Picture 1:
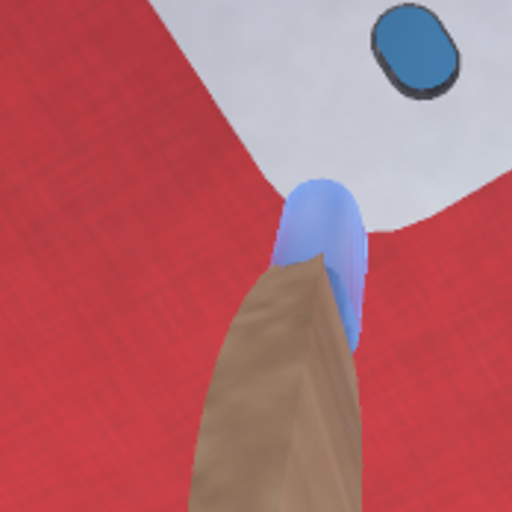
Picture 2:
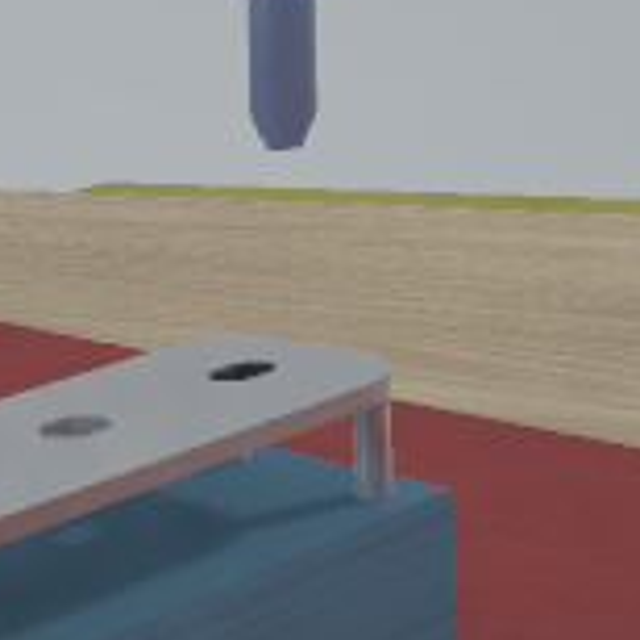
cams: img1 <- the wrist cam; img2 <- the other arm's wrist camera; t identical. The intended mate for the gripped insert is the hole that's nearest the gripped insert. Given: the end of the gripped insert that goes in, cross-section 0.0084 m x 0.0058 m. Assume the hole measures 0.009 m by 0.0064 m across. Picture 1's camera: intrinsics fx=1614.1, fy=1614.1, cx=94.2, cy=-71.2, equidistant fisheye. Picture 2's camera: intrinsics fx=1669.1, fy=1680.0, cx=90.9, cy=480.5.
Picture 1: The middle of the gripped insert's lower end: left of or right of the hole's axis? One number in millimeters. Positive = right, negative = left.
-6.1
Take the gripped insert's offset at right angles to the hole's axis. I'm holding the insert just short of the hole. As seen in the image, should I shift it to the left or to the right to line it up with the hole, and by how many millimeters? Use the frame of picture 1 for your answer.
To the right, 6.1 mm
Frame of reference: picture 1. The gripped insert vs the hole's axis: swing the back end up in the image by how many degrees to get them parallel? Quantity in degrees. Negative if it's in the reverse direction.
2.9
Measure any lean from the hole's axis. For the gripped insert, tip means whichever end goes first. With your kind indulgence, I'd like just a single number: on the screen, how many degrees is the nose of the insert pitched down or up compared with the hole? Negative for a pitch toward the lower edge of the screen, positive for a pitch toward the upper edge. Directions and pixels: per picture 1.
+2.9°
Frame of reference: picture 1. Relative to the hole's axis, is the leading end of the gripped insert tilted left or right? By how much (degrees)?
left, 0.8°
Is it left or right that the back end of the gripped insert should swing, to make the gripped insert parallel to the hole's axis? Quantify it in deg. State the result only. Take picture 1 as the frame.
left, 0.8°
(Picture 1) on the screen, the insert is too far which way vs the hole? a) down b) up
a
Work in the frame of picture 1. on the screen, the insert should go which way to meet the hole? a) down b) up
b
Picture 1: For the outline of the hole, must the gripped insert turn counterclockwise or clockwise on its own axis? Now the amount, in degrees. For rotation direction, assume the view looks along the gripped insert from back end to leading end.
counterclockwise, 16.4°
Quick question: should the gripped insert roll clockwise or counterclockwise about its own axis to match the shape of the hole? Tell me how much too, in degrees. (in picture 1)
counterclockwise, 16.4°
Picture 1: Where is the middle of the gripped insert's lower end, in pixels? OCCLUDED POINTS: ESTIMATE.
(328, 210)
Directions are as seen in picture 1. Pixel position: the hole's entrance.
(415, 52)
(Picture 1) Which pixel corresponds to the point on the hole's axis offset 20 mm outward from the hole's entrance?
(412, 105)
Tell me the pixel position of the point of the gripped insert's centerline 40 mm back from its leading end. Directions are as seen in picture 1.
(285, 464)
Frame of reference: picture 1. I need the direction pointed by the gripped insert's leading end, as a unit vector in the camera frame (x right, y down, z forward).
[0.19, -0.20, 0.96]
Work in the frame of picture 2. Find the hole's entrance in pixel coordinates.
(241, 371)
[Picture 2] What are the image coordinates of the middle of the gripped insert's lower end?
(284, 148)
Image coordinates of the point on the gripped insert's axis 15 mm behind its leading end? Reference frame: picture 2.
(281, 20)
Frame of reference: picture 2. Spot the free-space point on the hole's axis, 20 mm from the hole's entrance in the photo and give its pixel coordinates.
(229, 218)
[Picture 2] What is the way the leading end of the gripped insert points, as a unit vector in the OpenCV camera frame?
[0.06, 0.95, 0.30]
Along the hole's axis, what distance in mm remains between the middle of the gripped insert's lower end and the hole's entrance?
28.8 mm
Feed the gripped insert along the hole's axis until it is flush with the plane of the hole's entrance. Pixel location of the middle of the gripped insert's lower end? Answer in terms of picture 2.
(300, 376)
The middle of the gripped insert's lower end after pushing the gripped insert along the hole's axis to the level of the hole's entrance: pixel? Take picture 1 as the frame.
(349, 116)
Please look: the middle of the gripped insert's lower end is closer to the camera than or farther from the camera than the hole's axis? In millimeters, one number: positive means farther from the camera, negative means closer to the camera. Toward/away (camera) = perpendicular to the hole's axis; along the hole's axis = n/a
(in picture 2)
-4.9
